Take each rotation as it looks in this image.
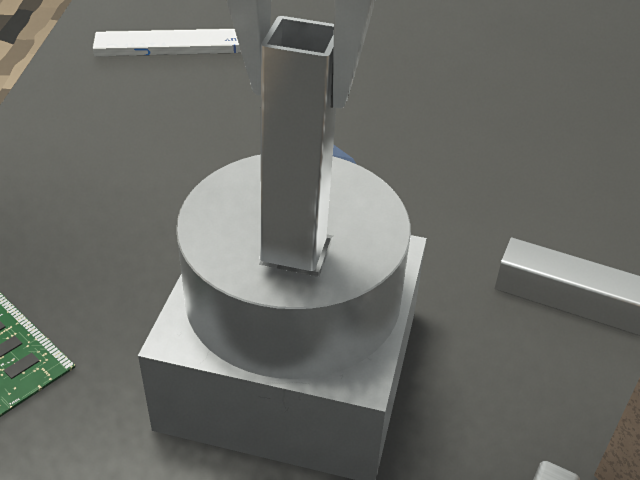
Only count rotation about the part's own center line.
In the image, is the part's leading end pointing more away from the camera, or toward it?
away
